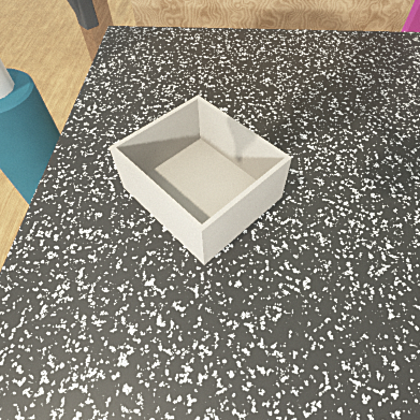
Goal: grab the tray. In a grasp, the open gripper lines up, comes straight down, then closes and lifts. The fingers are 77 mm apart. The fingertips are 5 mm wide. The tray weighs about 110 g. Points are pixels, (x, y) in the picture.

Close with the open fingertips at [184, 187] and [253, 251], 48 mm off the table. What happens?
It's held firmly, and lifts cleanly.
